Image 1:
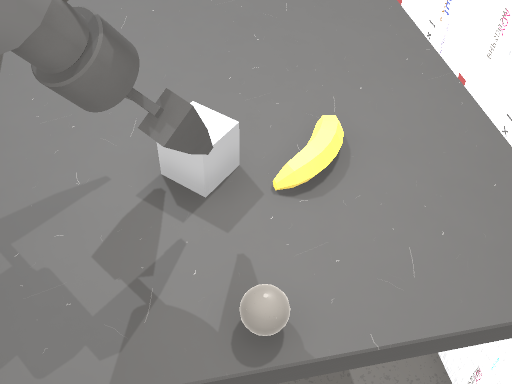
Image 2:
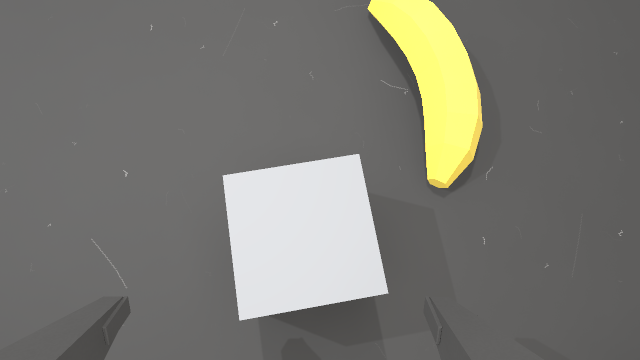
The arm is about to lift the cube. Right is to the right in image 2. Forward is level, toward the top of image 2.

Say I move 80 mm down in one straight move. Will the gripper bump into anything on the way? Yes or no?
Yes

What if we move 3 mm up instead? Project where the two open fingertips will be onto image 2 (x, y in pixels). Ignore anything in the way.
(125, 304) and (426, 304)

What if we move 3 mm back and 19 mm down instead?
(150, 310) and (411, 310)

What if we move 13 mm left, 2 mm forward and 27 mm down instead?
(128, 296) and (376, 296)

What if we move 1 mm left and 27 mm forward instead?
(136, 227) and (417, 228)

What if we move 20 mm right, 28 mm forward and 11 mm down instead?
(200, 228) and (460, 229)

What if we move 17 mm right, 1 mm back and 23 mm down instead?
(197, 303) and (450, 303)
